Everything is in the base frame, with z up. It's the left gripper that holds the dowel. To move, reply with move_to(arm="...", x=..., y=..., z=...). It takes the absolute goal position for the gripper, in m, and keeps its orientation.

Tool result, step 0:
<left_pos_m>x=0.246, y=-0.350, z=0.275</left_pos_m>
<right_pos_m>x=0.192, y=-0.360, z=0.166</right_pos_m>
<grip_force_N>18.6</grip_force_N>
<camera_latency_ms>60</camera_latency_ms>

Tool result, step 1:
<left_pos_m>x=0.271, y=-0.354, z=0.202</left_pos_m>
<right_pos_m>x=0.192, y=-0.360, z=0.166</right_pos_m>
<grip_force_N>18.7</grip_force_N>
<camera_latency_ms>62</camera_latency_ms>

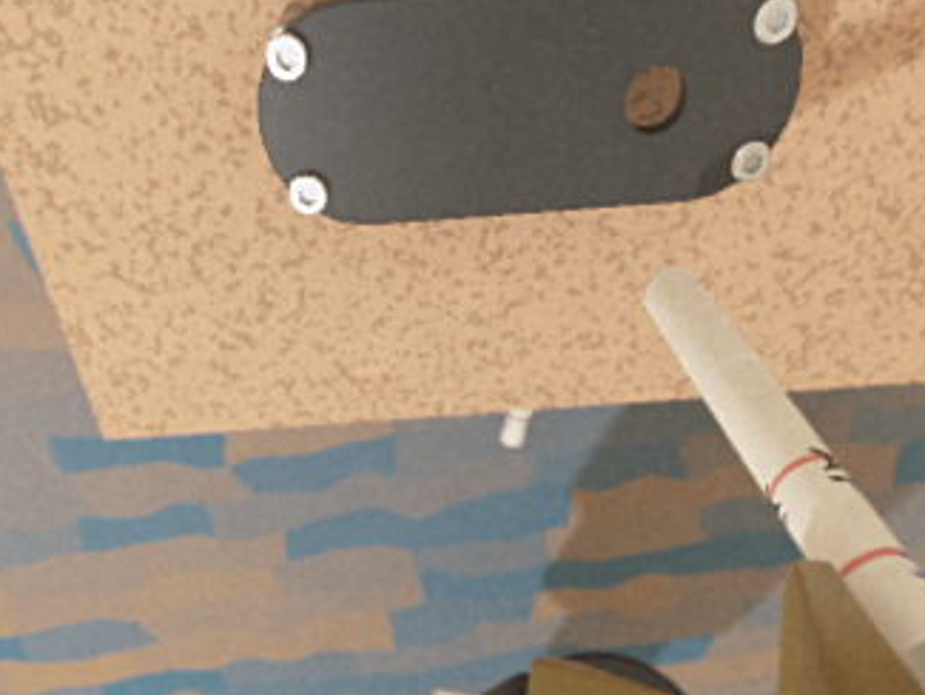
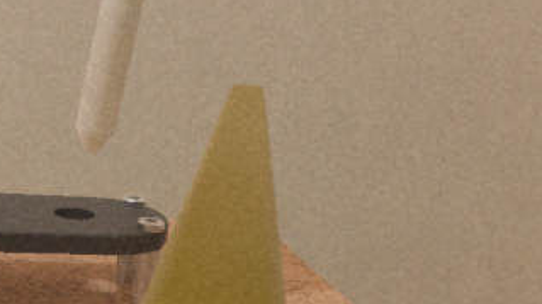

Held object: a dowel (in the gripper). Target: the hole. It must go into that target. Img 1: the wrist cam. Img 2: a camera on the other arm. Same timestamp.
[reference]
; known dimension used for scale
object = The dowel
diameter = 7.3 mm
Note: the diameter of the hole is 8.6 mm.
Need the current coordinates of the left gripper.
x=0.271, y=-0.354, z=0.202
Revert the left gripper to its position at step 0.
move_to(arm="left", x=0.246, y=-0.350, z=0.275)
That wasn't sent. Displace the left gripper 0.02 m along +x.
move_to(arm="left", x=0.291, y=-0.354, z=0.202)
